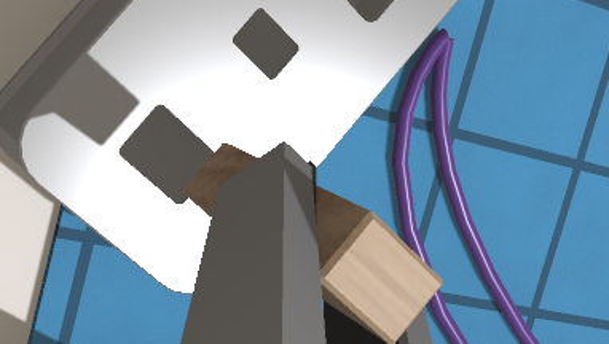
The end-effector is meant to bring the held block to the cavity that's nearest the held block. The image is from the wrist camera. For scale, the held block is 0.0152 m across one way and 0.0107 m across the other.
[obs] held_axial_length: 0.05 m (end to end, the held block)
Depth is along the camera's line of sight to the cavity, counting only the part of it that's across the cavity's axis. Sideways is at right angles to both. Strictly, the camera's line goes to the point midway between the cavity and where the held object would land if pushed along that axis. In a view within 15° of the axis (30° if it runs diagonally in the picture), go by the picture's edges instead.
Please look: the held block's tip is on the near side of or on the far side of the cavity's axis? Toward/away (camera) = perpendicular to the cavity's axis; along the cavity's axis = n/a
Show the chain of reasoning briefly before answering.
Leading end at (233, 194), cavity at (170, 155)
Gap along the axis ≈ 30.9 mm
Pushed straight in, it lands at (173, 157)
Its miss has a component of 3.8 px to the far side
Scale that way ≈ 5.06 px/mm
Offset = 3.8 / 5.06 = 0.8 mm
=> far side

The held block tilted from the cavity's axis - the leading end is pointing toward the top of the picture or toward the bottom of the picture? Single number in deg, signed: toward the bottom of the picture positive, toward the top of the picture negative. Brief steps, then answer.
Leading end at (233, 194)
50 mm back along its center line: (382, 280)
If it were straight, that would be at (381, 284)
The difference has a component of 3.9 px toward the top of the picture
At about 8.11 px/mm, that's 3.9 / 8.11 = 0.5 mm
Its tail end leans asin(0.5 / 50) = 1° that way, so its leading end points toward the bottom of the picture
=> 1
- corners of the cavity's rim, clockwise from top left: (159, 101), (222, 158), (180, 207), (115, 152)
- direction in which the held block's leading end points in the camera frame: [-0.43, -0.24, 0.87]
